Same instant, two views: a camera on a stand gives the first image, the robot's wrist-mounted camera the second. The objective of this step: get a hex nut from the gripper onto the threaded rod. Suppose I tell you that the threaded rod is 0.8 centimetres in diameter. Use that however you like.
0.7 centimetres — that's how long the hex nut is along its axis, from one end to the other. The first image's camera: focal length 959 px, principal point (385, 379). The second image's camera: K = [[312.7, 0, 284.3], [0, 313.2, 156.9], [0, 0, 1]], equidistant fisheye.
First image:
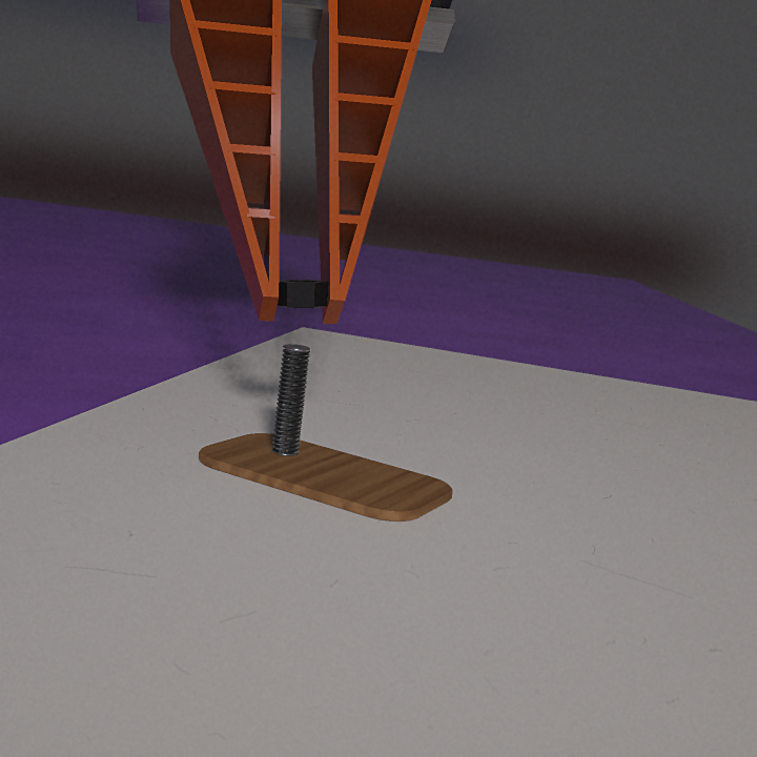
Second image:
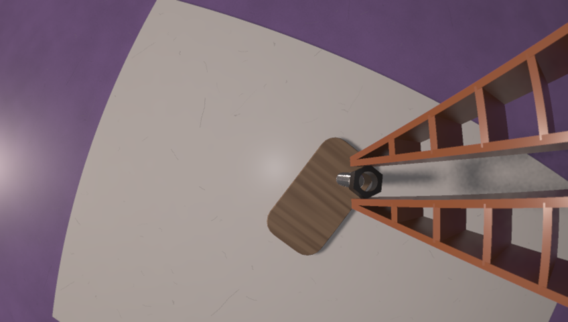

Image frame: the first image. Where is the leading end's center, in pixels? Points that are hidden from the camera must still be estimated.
(301, 305)

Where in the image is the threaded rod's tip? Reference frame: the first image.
(296, 346)

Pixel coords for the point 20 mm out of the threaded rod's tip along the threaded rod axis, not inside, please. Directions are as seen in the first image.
(304, 275)

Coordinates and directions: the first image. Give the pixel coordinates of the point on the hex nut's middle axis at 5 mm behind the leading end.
(302, 287)

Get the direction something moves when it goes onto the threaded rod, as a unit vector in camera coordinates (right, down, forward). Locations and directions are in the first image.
[-0.13, 0.97, 0.20]

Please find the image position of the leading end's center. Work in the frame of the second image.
(363, 182)

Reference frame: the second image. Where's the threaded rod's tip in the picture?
(356, 181)

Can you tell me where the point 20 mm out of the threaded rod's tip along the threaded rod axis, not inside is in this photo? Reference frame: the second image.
(368, 183)

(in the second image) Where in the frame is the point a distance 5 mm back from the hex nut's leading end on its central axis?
(367, 181)

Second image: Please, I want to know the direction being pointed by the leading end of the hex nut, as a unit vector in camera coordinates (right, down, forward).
[-0.08, 0.13, 0.99]

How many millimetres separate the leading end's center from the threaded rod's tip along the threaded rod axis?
11.6 mm

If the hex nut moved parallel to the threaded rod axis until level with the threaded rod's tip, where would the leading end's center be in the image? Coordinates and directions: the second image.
(356, 181)

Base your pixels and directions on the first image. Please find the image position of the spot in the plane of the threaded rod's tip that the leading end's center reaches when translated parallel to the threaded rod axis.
(297, 346)

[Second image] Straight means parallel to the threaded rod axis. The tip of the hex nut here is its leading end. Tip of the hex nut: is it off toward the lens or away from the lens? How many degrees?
Toward the lens, 2°

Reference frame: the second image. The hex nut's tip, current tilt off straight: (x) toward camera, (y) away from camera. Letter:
x

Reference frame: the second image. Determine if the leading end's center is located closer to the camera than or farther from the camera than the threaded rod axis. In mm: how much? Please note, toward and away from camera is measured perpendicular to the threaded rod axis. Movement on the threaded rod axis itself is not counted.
0.0 mm
